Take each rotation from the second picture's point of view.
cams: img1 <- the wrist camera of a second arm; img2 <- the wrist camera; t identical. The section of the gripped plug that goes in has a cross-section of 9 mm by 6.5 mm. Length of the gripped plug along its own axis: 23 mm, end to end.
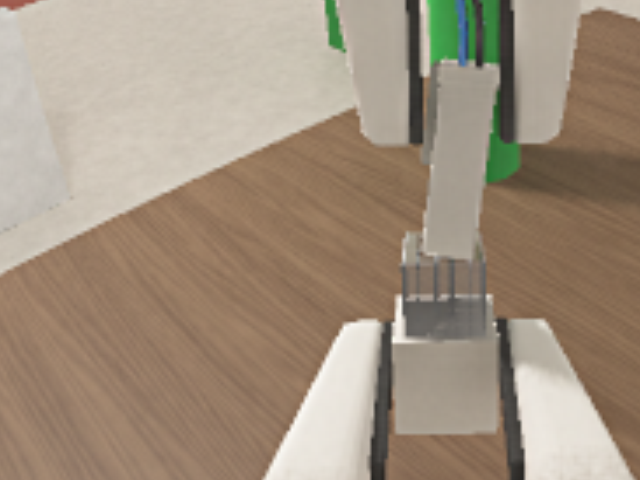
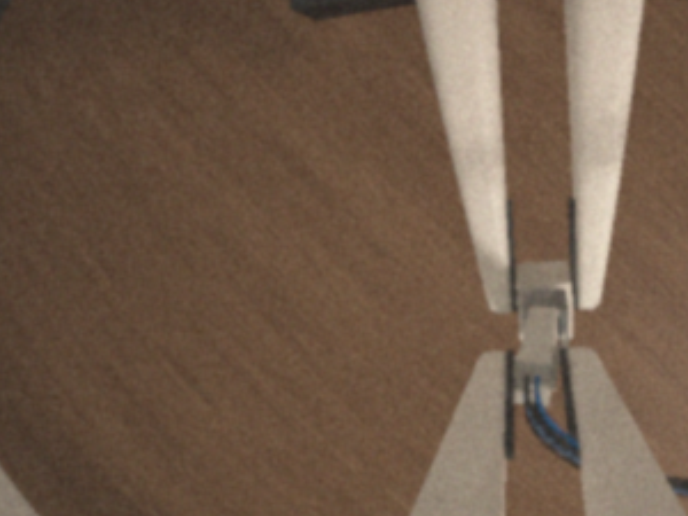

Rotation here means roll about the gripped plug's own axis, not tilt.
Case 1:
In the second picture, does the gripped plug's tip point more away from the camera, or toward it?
Away

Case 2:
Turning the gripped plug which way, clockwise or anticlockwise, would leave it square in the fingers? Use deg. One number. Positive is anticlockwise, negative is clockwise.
4.0
